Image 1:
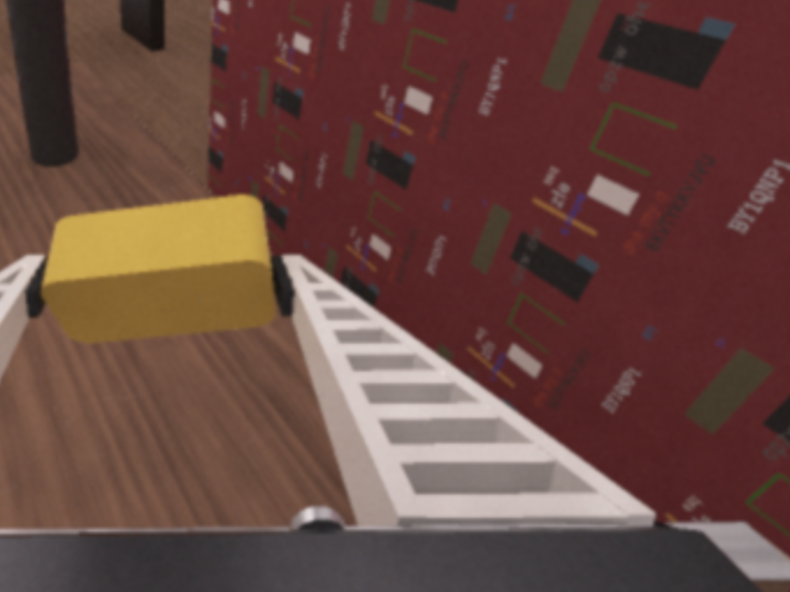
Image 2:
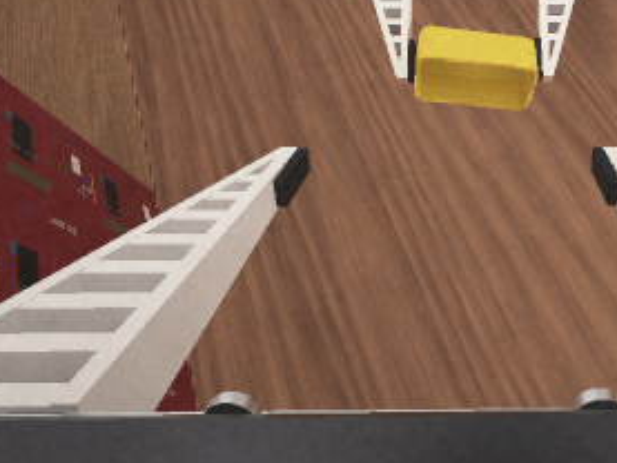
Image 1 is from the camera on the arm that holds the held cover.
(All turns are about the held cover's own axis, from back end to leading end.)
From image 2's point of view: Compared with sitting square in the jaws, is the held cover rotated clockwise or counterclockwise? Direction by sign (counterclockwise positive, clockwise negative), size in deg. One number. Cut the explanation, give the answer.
-10.1
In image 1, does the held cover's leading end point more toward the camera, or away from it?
Away
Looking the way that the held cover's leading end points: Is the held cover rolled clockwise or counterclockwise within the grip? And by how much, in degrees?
Counterclockwise, 10.1°
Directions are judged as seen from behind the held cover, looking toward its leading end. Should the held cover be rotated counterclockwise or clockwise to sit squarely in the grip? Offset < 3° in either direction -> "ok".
Clockwise
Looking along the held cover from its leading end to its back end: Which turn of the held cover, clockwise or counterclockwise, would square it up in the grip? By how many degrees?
Counterclockwise, 10.1°
